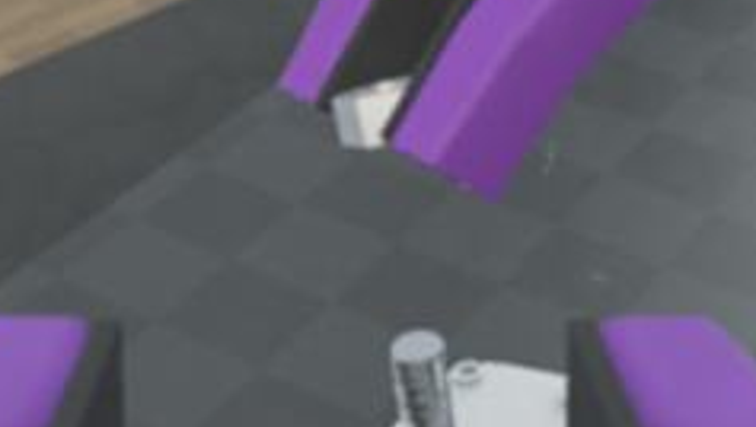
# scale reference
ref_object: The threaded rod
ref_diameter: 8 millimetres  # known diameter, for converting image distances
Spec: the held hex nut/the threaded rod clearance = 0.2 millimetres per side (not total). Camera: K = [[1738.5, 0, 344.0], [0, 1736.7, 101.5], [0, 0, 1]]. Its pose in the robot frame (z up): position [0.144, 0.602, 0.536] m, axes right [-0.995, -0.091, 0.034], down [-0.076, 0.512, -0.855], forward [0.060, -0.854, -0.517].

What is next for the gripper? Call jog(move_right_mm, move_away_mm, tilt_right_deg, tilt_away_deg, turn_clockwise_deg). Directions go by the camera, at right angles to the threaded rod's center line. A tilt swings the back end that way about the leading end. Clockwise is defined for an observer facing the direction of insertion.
jog(-1.2, -0.8, 4, -18, 0)

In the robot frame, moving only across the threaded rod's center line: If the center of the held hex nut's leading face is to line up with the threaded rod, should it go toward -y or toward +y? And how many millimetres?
+y, 1.0 mm

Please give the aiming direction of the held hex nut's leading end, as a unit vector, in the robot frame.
[-0.28, 0.37, -0.89]

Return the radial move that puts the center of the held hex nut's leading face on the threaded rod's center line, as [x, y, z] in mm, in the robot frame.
[1.1, 1.0, -0.1]

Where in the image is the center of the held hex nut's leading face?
x=395, y=135

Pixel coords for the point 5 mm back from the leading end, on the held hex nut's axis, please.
x=387, y=100

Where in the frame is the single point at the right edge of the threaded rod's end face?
x=443, y=341

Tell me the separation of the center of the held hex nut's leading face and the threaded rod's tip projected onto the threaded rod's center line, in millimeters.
33.8 mm

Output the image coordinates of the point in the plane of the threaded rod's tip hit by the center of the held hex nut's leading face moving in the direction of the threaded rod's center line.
x=424, y=341

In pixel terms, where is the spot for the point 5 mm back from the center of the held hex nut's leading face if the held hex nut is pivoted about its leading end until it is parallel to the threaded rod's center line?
x=390, y=103

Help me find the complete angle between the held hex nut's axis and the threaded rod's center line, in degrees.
18°
